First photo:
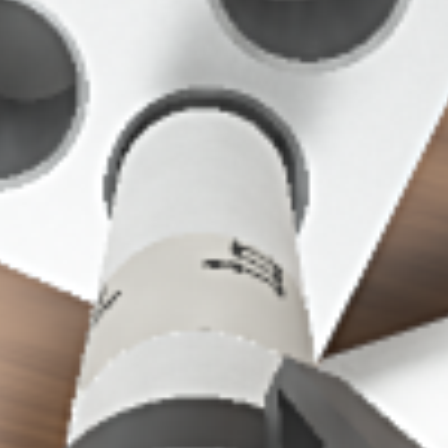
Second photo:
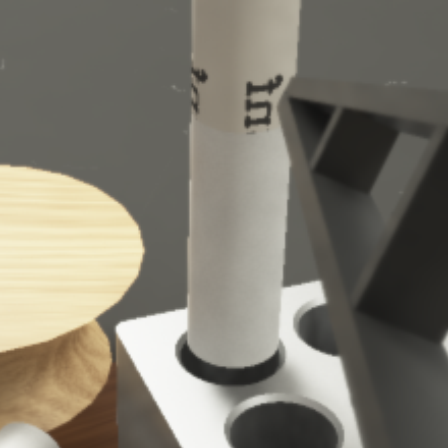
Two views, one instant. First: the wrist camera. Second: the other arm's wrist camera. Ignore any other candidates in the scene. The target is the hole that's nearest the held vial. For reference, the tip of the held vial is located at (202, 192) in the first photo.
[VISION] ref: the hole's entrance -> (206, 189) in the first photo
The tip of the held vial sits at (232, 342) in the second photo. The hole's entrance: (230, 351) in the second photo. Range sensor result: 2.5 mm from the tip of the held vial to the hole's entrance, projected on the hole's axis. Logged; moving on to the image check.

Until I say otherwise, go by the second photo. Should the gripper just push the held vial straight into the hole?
Yes. It's lined up and straight, so push it straight in.
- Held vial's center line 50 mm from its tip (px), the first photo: (201, 300)
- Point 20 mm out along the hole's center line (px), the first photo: (206, 227)
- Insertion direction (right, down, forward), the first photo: [0.01, -0.33, 0.94]
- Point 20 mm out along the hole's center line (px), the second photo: (232, 284)
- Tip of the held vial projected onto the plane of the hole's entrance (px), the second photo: (232, 350)
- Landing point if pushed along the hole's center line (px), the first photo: (202, 187)
